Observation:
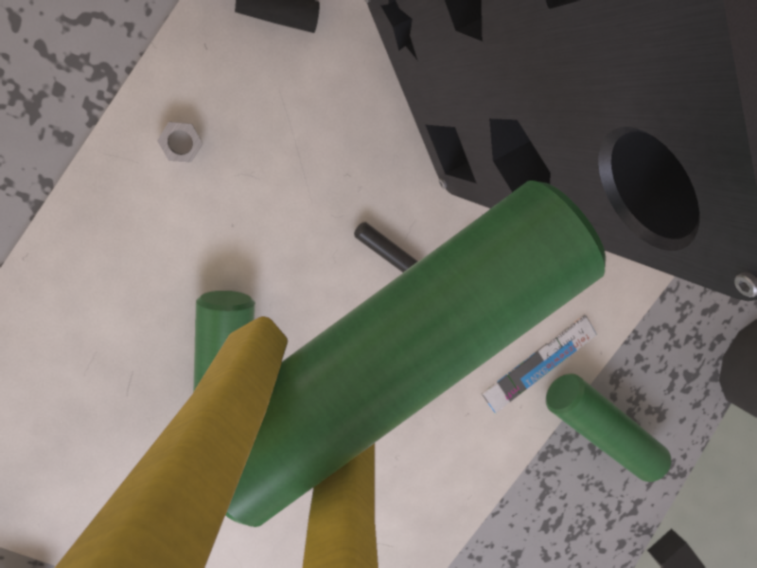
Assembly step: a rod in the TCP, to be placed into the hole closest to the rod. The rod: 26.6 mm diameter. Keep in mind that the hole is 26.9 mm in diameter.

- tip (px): (570, 224)
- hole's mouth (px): (644, 190)
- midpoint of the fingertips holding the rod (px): (305, 393)
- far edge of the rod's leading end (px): (556, 231)
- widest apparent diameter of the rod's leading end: 103 px
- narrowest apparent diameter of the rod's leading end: 32 px
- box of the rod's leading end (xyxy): [537, 182, 605, 266]
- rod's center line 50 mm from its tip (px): (387, 357)
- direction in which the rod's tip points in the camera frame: [0.81, -0.59, -0.01]
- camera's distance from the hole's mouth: 14.5 cm
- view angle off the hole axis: 58°
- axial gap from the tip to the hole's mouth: 19.5 mm
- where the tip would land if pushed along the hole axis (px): (642, 184)
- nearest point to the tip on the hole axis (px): (572, 231)
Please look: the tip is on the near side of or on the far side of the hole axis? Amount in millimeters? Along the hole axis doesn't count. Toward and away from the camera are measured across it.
near side, 0.6 mm
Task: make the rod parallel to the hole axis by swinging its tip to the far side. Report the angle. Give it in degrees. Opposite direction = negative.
7
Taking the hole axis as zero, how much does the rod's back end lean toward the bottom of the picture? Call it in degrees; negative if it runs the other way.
7
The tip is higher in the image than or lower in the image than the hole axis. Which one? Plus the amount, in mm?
higher, 1.4 mm
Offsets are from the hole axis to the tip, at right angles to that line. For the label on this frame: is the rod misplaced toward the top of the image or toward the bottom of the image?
Top
